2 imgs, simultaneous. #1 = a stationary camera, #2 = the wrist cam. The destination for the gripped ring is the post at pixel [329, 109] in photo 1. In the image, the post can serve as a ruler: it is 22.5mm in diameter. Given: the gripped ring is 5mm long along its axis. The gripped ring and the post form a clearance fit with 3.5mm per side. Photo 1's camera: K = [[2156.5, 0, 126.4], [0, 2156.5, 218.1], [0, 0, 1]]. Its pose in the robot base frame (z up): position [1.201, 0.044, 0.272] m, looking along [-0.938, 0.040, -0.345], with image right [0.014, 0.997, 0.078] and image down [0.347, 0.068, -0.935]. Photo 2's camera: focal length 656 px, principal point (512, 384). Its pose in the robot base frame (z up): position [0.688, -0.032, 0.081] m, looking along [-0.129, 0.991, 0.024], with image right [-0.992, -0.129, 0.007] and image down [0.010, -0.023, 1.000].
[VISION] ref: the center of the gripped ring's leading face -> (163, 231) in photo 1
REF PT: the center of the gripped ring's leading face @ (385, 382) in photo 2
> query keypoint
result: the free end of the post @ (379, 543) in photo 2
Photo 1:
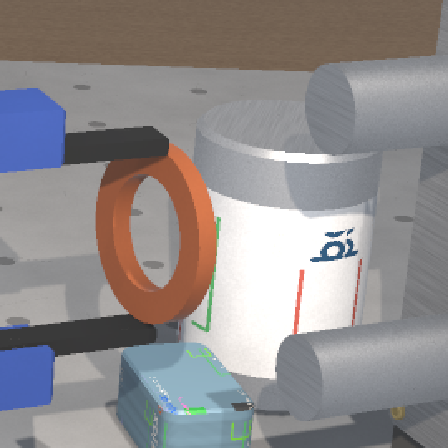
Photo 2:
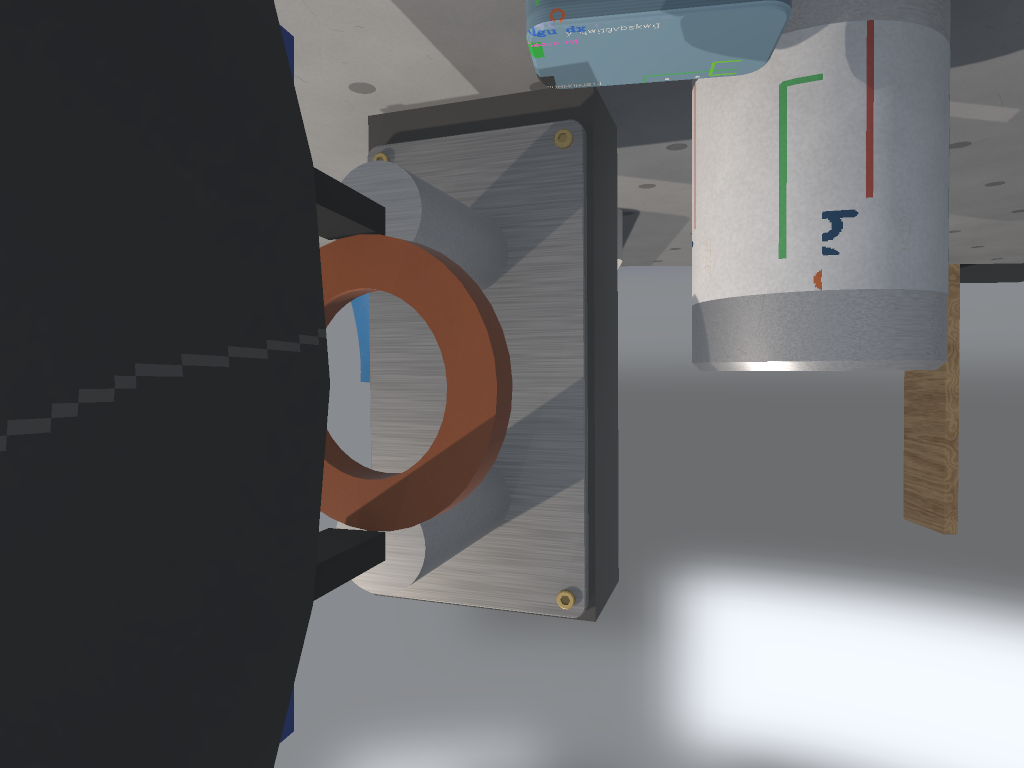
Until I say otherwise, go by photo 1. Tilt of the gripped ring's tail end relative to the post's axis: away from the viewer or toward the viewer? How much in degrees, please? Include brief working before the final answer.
Leading end at (163, 231)
10 mm back along its center line: (130, 234)
If it were straight, that would be at (128, 234)
The difference has a component of 2.1 px toward the viewer
At about 1.83 px/mm, that's 2.1 / 1.83 = 1.1 mm
Its tail end leans asin(1.1 / 10) = 6° that way, so its leading end points away from the viewer
Answer: 6 degrees toward

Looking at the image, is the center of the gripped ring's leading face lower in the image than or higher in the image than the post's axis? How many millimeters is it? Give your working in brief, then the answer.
Leading end at (163, 231), post at (329, 109)
Gap along the axis ≈ 31.9 mm
Pushed straight on, it lands at (271, 219)
Its miss has a component of 103.1 px toward the bottom of the picture
Scale that way ≈ 3.98 px/mm
Offset = 103.1 / 3.98 = 25.9 mm
Answer: 25.9 mm lower

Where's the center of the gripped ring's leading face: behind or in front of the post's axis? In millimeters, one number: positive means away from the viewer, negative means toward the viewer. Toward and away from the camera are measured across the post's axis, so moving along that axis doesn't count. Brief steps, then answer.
Photo 1: leading end at (163, 231), post at (329, 109)
Photo 2: leading end at (385, 382), post at (379, 543)
Let g be the gap along the axis, d the offset away from photo 1's camera, and s the offset downward in photo 1
s ≈ 25.9 mm
In photo 1 it looks 43.9 mm out along the axis: 0.84 g + 0.54 d - 0.02 s = 43.9
In photo 2 it looks -11.1 mm out along the axis: 0.56 g - 0.83 d - 0.08 s = -11.1
Solving: g = 32.0 mm, d = 32.5 mm
Answer: +32.5

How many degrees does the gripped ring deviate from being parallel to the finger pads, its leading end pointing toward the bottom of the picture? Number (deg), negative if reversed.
+4
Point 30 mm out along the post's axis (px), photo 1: (223, 118)
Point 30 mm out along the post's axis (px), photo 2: (290, 587)
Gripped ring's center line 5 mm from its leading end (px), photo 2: (365, 384)
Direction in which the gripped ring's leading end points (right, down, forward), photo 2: [0.42, -0.07, 0.90]
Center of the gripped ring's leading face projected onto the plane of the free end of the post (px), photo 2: (463, 379)
